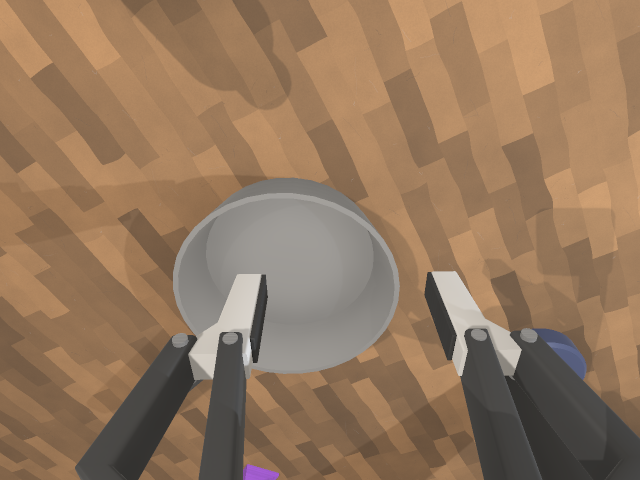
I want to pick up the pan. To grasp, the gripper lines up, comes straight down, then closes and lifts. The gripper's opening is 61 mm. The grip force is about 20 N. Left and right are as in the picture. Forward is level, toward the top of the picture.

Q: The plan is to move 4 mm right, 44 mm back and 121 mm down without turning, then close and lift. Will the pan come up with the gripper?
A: No

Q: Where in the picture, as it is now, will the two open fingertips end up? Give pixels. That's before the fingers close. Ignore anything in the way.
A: (294, 229) and (383, 228)

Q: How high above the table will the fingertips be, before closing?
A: 24 mm
